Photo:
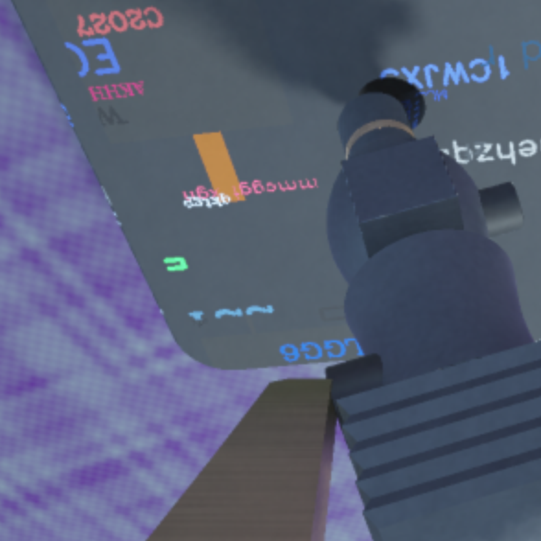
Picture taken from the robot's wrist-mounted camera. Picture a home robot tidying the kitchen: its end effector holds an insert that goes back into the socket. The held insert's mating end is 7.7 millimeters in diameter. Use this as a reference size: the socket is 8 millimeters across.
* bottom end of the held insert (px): [371, 120]
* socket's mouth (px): [390, 106]
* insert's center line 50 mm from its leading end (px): [493, 481]
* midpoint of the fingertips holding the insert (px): [477, 394]
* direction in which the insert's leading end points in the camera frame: [-0.26, -0.70, 0.66]
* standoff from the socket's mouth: 5.0 mm
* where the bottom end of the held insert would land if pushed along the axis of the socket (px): [374, 94]

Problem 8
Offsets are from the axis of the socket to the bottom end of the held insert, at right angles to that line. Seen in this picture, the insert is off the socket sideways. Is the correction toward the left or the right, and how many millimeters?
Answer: Toward the right, 2.0 mm

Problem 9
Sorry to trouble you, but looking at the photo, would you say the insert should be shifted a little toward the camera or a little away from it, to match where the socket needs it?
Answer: away

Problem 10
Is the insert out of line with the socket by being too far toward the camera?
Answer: Yes

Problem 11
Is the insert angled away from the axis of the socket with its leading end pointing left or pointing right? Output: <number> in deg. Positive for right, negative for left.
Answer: -15

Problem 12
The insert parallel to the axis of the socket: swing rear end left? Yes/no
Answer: yes
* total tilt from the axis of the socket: 15°
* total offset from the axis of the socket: 2.4 mm
